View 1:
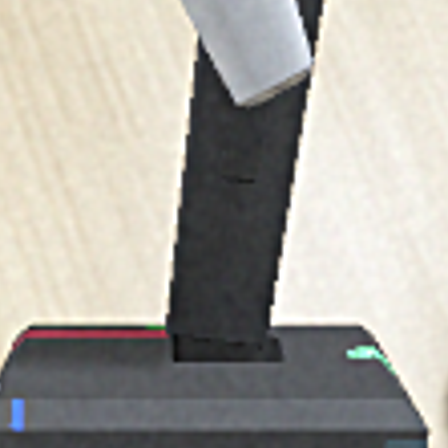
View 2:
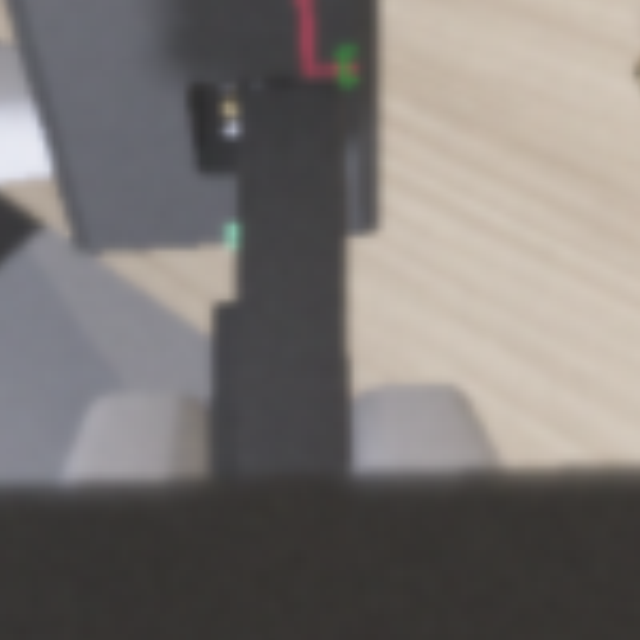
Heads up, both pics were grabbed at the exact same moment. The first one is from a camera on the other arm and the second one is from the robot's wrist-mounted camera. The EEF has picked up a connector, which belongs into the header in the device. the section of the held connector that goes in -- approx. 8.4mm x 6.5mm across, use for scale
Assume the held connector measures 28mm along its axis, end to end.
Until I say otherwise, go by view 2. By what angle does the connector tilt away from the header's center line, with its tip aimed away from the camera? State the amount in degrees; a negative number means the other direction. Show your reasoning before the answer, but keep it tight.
If it were straight, the connector would be seen about 49° from end-on
It's seen about 56° from end-on
Its rear end leans 56 - 49 = 7° away from the camera, so its tip points toward the camera
Final answer: -7
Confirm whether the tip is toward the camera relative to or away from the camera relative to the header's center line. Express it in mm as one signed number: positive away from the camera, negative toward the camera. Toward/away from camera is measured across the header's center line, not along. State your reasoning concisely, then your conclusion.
View 2: tip at [292, 125], header at [246, 128]
View 1: tip at [215, 329], header at [227, 349]
Let g be the gap along the axis, d the offset away from view 2's camera, and s the offset to the right in view 2
s ≈ 2.9 mm
In view 2 it looks -0.1 mm out along the axis: 0.76 g + 0.65 d - 0.01 s = -0.1
In view 1 it looks -1.0 mm across the axis (right is positive): 1.0 d - 0.02 s = -1.0
Solving: g = 0.7 mm, d = -0.9 mm
Final answer: -0.9
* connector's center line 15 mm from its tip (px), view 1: [241, 140]
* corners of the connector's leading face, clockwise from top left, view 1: [167, 311], [263, 323], [267, 349], [163, 337]
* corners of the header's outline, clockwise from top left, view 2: [182, 84], [298, 75], [305, 170], [198, 177]
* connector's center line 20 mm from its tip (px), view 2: [293, 419]
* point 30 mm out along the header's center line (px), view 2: [262, 561]
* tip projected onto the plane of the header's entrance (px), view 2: [292, 116]
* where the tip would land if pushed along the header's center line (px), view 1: [215, 338]
